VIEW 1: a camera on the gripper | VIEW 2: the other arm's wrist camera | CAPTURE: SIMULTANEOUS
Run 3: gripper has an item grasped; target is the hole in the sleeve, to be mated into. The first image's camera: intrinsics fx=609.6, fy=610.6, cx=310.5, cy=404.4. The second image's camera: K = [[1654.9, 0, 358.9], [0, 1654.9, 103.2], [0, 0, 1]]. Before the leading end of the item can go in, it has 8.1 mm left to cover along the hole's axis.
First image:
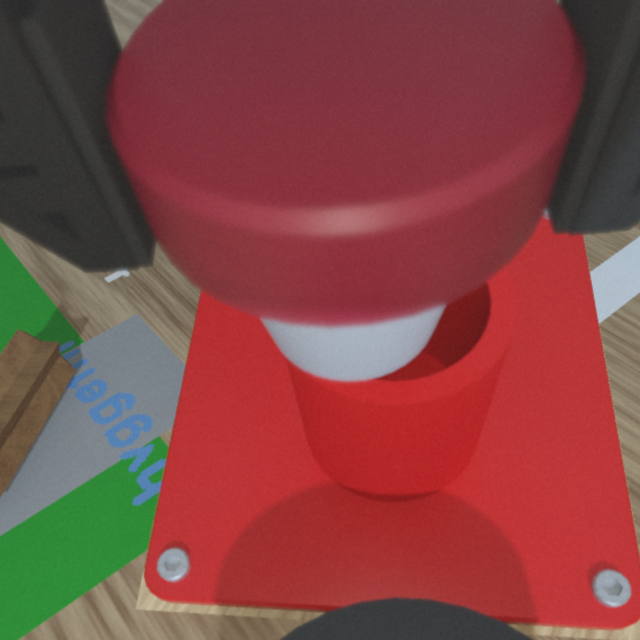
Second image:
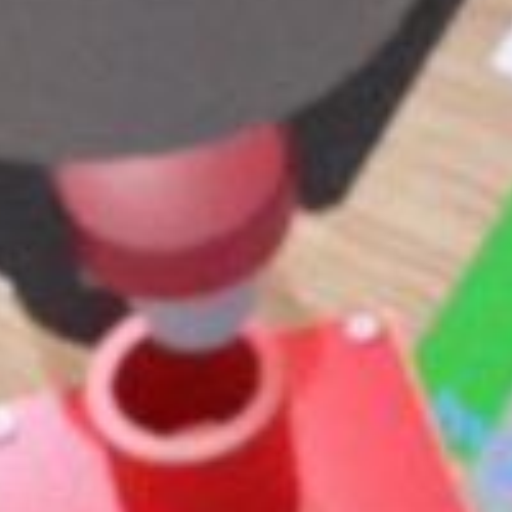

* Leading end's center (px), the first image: (351, 309)
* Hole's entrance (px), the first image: (394, 299)
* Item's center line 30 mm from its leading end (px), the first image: (336, 48)
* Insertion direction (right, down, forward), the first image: [0.10, 0.47, 0.87]
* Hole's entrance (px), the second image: (186, 377)
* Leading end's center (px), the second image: (199, 300)
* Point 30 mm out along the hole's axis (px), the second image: (159, 246)
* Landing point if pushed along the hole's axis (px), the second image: (206, 333)
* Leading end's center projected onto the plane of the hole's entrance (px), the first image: (354, 348)

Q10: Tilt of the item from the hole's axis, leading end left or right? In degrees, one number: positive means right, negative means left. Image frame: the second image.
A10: 0

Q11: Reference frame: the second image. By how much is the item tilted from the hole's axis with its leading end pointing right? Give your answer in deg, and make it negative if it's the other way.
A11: 0

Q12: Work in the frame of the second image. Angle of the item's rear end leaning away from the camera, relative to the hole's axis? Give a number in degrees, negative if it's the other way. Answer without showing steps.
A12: -1

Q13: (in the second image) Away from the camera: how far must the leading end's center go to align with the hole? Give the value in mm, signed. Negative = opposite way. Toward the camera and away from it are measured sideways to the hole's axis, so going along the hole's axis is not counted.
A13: -8

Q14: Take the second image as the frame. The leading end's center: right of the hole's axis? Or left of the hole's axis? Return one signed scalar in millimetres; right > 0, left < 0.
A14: 4

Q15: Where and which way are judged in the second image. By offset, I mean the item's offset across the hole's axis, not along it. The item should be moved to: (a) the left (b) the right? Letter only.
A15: a
